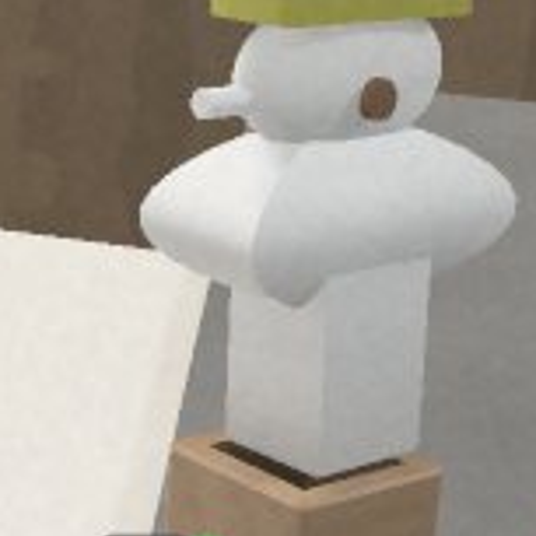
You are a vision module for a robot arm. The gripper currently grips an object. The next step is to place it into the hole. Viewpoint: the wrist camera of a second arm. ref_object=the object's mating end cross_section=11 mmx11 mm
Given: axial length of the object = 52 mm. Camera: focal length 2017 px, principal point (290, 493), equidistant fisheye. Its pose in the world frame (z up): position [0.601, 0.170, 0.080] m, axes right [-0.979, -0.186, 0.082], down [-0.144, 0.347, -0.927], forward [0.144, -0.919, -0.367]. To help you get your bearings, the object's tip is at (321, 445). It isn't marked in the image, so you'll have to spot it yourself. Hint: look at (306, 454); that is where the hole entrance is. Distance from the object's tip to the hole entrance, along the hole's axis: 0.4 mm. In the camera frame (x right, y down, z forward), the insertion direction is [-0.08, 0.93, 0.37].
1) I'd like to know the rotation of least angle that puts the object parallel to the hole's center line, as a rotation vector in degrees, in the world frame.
[0, -2, 0]

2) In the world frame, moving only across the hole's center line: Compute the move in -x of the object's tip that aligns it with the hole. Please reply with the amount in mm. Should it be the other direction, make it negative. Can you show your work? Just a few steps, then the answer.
Move right ≈ -1.1 mm, along [-0.99, -0.14, 0.00]
Move away from the camera ≈ -1.1 mm, along [0.14, -0.99, 0.00]
x: -1.1 × -0.99 + -1.1 × 0.14 = 0.9 mm
Final answer: -0.9

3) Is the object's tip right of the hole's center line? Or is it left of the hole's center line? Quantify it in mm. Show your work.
Tip at (321, 445), hole at (306, 454)
Gap along the axis ≈ 0.4 mm
Pushed straight in, it lands at (320, 450)
Its miss has a component of 13.6 px right
Scale that way ≈ 12.44 px/mm
Offset = 13.6 / 12.44 = 1.1 mm
Final answer: Right, 1.1 mm

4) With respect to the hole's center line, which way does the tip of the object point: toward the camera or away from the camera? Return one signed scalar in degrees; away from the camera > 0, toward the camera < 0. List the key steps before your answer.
Tip at (321, 445)
30 mm back along its center line: (340, 77)
If it were straight, that would be at (355, 78)
The difference has a component of 0.0 px away from the camera
At about 2.17 px/mm, that's 0.0 / 2.17 = 0.0 mm
Its top leans asin(0.0 / 30) = 0° that way
Final answer: 0

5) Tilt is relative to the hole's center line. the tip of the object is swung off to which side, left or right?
right

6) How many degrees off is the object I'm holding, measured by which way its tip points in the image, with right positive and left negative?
2°

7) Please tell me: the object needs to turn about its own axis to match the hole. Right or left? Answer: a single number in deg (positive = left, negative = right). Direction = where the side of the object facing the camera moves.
-1

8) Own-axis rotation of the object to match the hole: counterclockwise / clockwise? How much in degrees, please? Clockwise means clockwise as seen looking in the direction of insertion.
Counterclockwise, 1°

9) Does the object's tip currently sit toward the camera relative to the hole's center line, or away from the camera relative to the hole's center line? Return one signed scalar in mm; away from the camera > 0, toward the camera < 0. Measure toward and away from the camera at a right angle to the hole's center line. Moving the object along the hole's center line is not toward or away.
1.1

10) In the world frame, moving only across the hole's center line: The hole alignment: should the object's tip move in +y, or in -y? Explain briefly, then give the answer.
Move right ≈ -1.1 mm, along [-0.99, -0.14, 0.00]
Move away from the camera ≈ -1.1 mm, along [0.14, -0.99, 0.00]
y: -1.1 × -0.14 + -1.1 × -0.99 = 1.2 mm
Final answer: +y

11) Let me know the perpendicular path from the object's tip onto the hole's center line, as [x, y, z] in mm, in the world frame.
[0.9, 1.3, 0.0]
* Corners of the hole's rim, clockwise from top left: (207, 445), (309, 420), (406, 463), (304, 490)
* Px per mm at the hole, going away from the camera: 4.3
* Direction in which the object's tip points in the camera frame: [-0.05, 0.93, 0.37]
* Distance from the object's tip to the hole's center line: 1.6 mm
